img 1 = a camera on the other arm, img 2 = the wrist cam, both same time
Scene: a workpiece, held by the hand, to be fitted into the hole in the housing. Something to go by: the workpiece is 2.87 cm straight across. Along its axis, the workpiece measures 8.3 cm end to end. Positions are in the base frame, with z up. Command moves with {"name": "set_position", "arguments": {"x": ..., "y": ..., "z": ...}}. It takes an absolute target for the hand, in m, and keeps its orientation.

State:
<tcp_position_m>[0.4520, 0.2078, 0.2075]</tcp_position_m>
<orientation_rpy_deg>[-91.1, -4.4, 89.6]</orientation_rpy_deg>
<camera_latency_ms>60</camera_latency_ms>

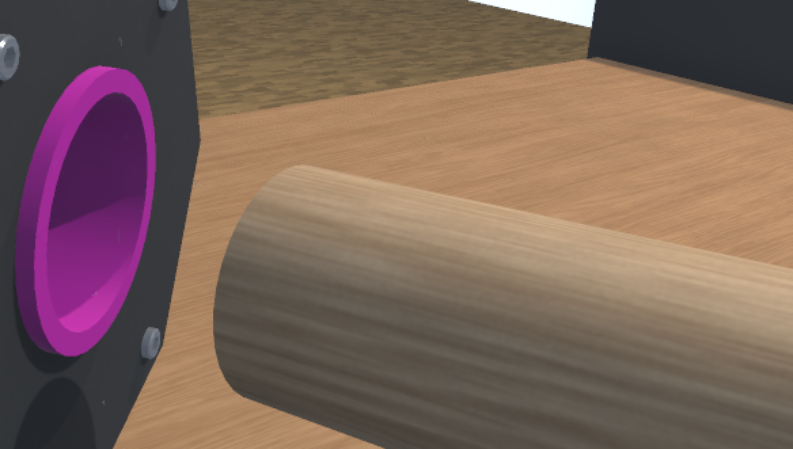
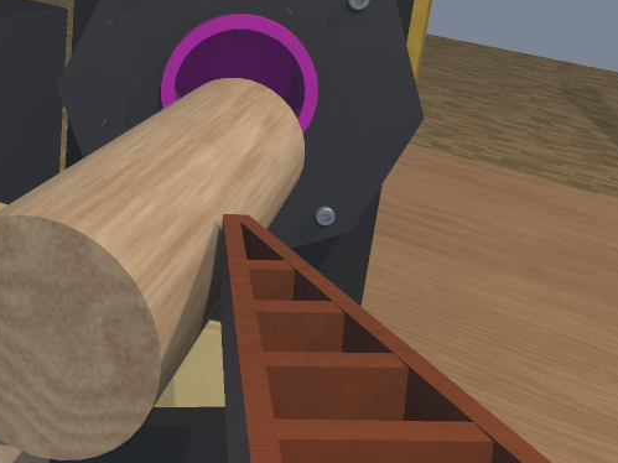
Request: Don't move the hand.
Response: {"name": "set_position", "arguments": {"x": 0.4520, "y": 0.2078, "z": 0.2075}}

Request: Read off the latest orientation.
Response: [-91.1, -4.4, 89.6]
